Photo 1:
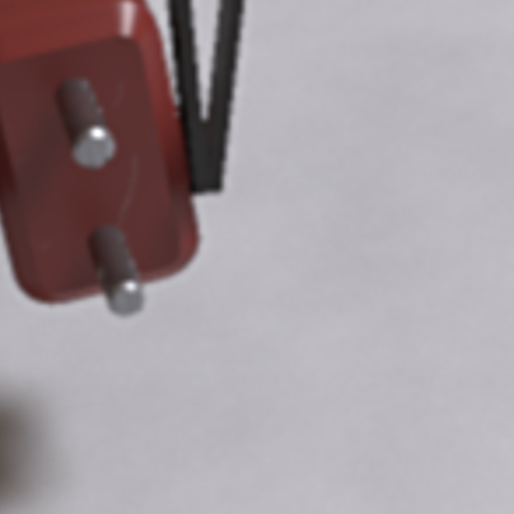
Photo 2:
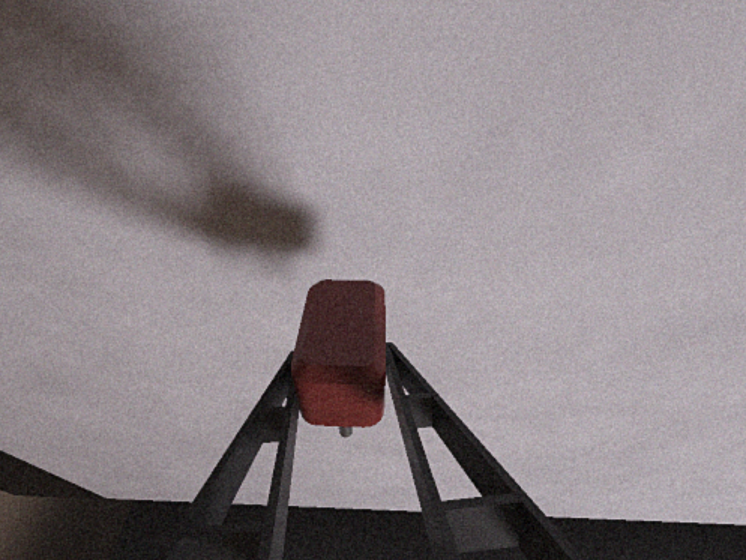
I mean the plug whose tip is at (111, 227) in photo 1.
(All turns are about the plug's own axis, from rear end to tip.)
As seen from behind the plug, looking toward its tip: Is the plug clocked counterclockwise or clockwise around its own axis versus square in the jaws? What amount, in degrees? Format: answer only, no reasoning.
clockwise, 8.1°

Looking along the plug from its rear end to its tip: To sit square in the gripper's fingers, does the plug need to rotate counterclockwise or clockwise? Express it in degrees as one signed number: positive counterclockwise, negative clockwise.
8.1

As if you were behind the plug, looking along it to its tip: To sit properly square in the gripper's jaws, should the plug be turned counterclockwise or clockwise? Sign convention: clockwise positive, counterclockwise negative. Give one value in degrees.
-8.1

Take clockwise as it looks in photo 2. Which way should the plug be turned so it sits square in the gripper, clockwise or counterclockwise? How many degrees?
counterclockwise, 8.1°
